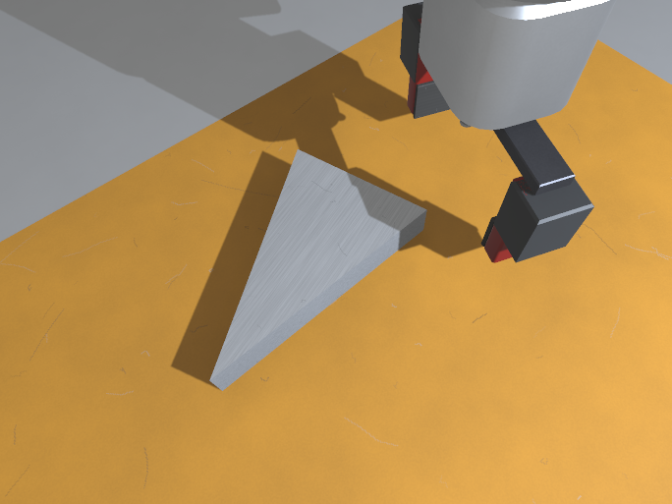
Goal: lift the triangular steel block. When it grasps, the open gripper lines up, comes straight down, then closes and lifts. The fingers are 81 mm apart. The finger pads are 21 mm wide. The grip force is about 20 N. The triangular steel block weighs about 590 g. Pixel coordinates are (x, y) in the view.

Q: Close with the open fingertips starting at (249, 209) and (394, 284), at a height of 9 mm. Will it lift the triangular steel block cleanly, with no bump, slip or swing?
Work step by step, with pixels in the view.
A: Way in: clear.
The fingers overlap it by 9 mm from their tips.
Width at the pads: 55 mm
Once gripped, the pads press on it about 20° from head-on.
Weight: about 590 g
Center of mass: (319, 245), 1 mm horizontally from the middle of where it's gripped
The pads can hold that.
Answer: Yes
